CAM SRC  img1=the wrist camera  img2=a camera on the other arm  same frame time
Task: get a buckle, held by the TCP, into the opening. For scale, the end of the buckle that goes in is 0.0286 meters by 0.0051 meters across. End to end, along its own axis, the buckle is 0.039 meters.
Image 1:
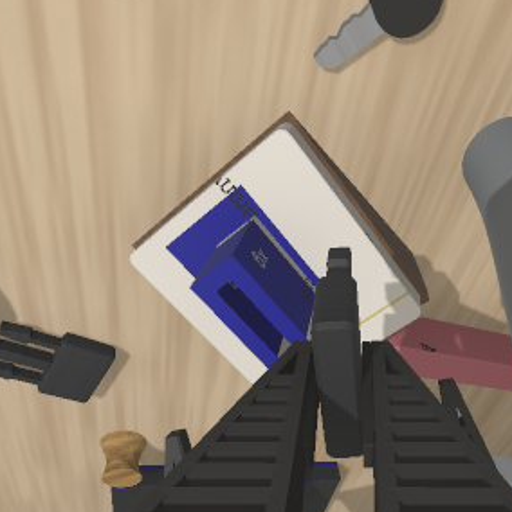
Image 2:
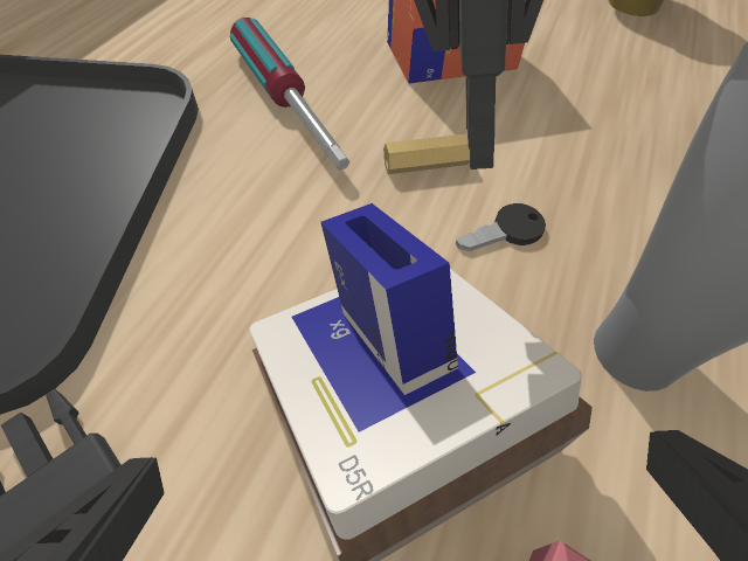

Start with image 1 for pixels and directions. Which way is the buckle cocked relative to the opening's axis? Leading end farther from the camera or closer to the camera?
Closer
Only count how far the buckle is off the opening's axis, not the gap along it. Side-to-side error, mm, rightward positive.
19.0 mm
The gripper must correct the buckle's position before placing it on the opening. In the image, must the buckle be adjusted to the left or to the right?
To the left
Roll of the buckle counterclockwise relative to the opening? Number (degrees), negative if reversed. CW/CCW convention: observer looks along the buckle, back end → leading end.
-33
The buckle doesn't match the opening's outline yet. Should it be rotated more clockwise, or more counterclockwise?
It should be rotated more counterclockwise.
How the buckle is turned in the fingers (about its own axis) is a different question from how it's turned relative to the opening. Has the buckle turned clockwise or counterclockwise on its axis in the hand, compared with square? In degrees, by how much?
Counterclockwise, 4°
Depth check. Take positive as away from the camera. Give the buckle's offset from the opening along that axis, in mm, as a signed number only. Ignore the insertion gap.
-22.8
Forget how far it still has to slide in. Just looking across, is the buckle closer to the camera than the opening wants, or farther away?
closer
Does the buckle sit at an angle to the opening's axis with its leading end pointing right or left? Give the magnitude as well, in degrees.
Left, 3°
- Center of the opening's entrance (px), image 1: (260, 324)
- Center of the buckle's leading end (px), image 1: (343, 297)
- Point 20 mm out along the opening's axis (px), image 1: (246, 362)
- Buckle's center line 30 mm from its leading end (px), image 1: (341, 369)
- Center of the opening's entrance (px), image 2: (377, 239)
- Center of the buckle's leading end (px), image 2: (478, 144)
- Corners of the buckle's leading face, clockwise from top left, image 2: (466, 125), (486, 124), (493, 168), (470, 169)
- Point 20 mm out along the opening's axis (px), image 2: (364, 163)
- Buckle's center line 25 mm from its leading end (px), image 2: (479, 31)
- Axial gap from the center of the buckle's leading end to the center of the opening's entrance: 15.7 mm
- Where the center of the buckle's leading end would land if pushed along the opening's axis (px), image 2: (480, 203)
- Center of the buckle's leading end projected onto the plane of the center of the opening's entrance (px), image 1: (347, 271)
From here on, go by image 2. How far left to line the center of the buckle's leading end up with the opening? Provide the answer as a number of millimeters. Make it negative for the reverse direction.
26.7
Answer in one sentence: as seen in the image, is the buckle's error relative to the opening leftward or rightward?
Its error is rightward.
